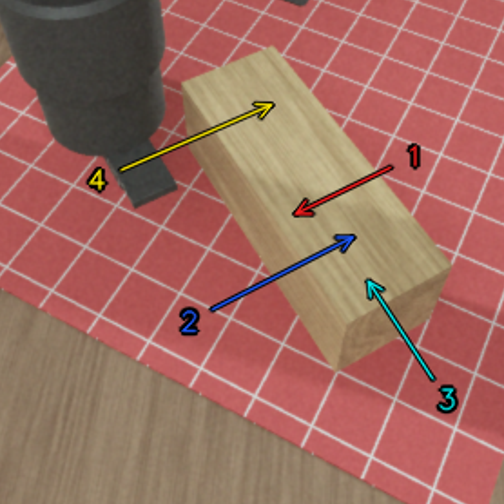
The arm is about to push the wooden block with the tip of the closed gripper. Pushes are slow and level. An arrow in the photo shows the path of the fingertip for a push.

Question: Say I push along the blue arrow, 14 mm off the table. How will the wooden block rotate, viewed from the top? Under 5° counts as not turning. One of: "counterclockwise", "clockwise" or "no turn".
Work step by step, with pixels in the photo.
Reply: The push goes from (211, 309) to (352, 237).
In the photo, it goes mostly right.
The center of mass is at (302, 198). Projected to the push's height, it's at (300, 212).
The push's line passes below the center of mass.
Pushing right, below the center of mass, turns it counterclockwise.
Answer: counterclockwise
